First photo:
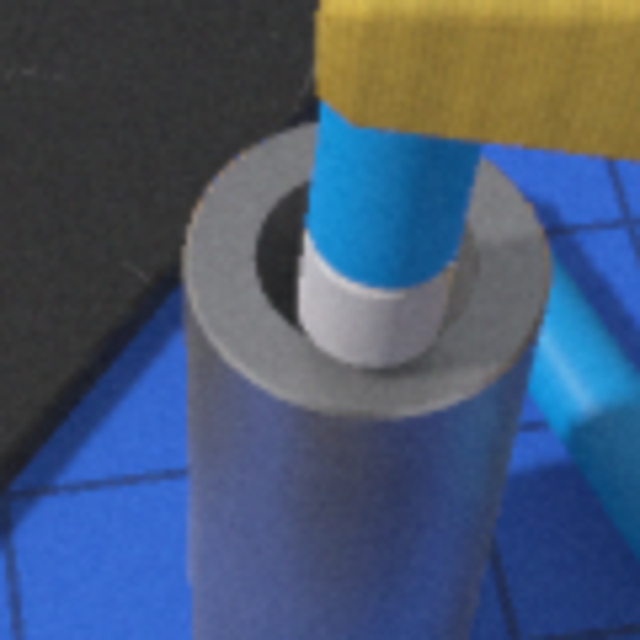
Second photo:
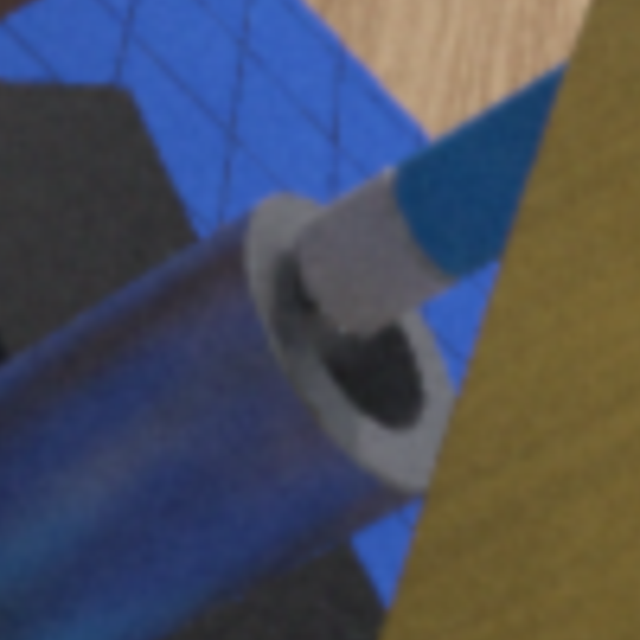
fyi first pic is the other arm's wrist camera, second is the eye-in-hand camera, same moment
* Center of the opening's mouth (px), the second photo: (360, 339)
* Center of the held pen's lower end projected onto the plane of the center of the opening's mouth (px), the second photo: (316, 289)

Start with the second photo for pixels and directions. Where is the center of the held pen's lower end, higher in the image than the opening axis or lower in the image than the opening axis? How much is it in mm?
Higher, 4.9 mm

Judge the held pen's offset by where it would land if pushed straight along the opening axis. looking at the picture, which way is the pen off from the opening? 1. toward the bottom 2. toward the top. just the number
2
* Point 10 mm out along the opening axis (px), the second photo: (466, 277)
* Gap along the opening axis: 1.2 mm

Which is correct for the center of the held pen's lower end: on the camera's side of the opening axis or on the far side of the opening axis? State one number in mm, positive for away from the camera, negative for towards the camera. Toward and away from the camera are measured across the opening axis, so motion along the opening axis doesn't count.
-2.1

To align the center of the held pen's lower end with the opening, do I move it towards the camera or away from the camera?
Away
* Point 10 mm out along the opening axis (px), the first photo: (376, 169)
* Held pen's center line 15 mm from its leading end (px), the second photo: (488, 186)
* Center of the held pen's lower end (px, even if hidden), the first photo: (369, 312)
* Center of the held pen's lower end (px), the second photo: (328, 281)

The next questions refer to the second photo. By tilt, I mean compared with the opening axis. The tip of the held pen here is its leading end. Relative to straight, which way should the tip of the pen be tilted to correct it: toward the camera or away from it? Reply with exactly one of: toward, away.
toward
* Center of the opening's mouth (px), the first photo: (367, 257)

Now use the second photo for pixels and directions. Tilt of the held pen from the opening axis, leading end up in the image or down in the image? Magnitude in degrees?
0 deg
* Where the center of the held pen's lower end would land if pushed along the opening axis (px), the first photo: (368, 322)
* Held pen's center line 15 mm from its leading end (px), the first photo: (392, 178)
